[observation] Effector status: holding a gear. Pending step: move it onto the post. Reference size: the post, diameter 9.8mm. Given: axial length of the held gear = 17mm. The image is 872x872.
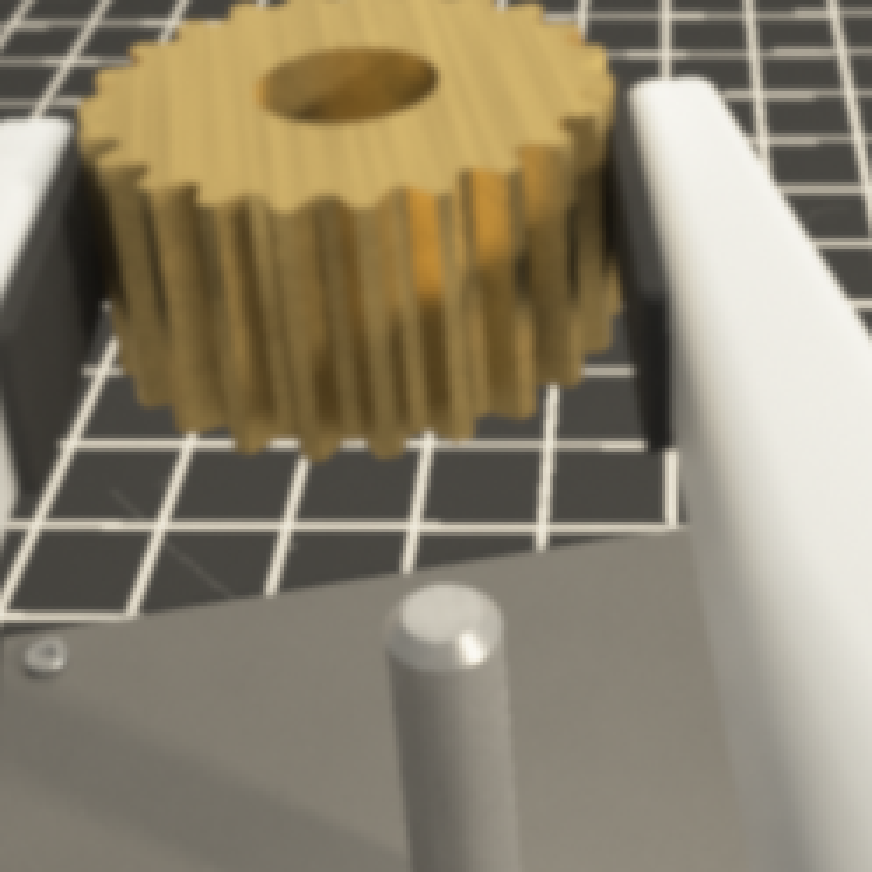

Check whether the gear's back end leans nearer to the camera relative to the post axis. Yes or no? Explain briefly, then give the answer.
Leading end at (370, 311)
10 mm back along its center line: (357, 183)
If it were straight, that would be at (357, 187)
The difference has a component of 4.5 px further from the camera
At about 7.7 px/mm, that's 4.5 / 7.7 = 0.6 mm
Its back end leans asin(0.6 / 10) = 3° that way, so its leading end points nearer to the camera
=> No
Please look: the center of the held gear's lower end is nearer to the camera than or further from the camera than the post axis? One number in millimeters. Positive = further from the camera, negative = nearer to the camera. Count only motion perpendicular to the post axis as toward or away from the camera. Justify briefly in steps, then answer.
Leading end at (370, 311), post at (441, 612)
Gap along the axis ≈ 35.5 mm
Pushed straight on, it lands at (409, 682)
Its miss has a component of 65.6 px nearer to the camera
Scale that way ≈ 9.1 px/mm
Offset = 65.6 / 9.1 = 7.2 mm
=> -7.2
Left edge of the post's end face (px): (402, 617)
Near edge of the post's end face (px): (445, 641)
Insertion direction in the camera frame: [0.04, 0.87, 0.50]
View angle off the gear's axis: 59°
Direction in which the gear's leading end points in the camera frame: [0.05, 0.89, 0.44]
